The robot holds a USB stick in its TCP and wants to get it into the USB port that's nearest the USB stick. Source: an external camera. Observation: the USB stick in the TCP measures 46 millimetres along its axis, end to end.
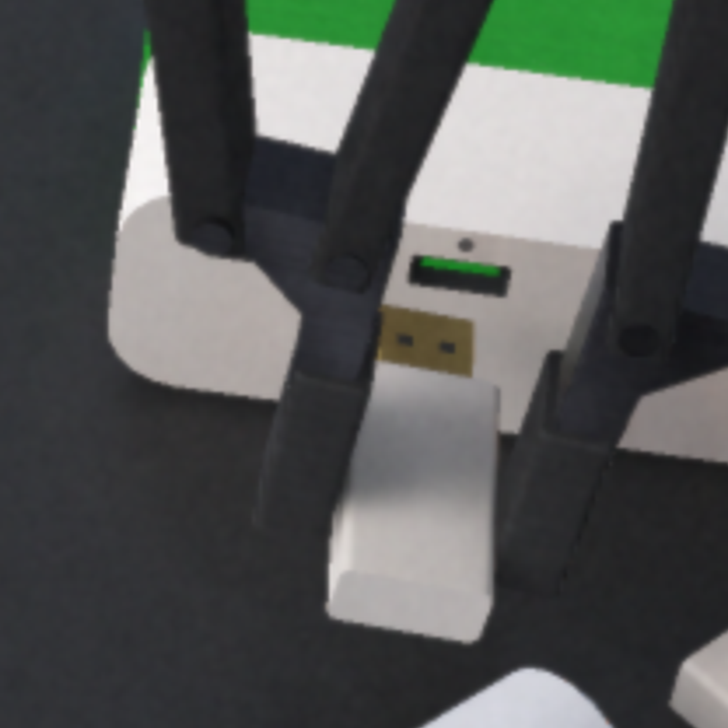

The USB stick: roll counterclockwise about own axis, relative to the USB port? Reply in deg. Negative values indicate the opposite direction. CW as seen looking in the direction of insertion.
-5

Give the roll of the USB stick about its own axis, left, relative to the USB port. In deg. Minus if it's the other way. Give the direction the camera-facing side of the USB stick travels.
-5

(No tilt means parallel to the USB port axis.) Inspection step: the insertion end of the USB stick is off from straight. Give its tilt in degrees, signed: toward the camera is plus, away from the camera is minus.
2°

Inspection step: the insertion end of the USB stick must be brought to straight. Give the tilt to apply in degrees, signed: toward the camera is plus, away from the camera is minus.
-2°
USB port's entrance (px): (459, 275)
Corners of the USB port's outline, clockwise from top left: (411, 253), (512, 267), (506, 298), (406, 284)
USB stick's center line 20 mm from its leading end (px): (418, 441)
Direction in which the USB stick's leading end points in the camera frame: [0.08, -0.75, 0.65]
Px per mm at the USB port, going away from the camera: 6.0
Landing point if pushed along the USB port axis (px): (428, 273)
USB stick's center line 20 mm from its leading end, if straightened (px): (414, 436)
